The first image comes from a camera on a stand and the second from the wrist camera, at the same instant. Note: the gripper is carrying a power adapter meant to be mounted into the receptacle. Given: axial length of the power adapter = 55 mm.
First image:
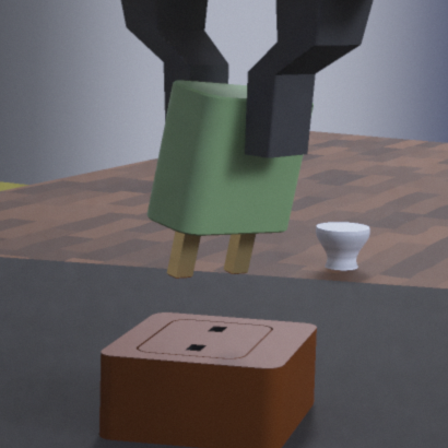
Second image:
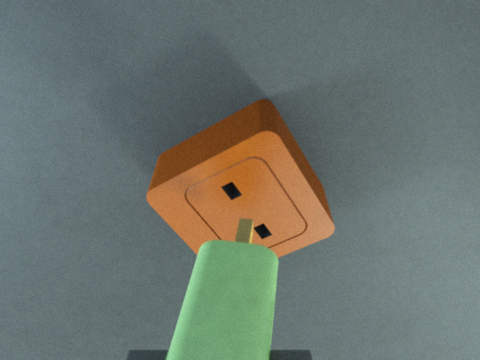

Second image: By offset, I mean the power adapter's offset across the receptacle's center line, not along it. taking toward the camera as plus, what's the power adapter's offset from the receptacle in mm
+1.1 mm
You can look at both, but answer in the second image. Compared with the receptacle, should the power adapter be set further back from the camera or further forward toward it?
Further back
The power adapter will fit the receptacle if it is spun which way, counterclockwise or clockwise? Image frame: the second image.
counterclockwise
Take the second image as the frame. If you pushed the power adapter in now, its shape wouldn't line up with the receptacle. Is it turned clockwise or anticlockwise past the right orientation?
It's turned clockwise past it.
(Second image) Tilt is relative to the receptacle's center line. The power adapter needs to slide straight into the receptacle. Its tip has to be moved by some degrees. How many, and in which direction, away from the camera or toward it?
5 degrees, away from the camera.
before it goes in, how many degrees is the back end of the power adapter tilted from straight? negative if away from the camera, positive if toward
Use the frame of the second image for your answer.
-5°
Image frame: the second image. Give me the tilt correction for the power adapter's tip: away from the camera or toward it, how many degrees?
Away from the camera, 5°
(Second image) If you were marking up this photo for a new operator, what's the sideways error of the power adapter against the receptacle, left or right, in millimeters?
Left, 0.7 mm
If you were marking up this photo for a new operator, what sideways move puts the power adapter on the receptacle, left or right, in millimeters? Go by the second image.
Right, 0.7 mm
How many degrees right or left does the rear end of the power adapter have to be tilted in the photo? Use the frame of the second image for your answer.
9° right.
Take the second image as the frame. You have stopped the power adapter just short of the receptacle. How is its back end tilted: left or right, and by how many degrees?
Left, 9°
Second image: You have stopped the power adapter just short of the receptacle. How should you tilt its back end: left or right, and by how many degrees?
Right, 9°
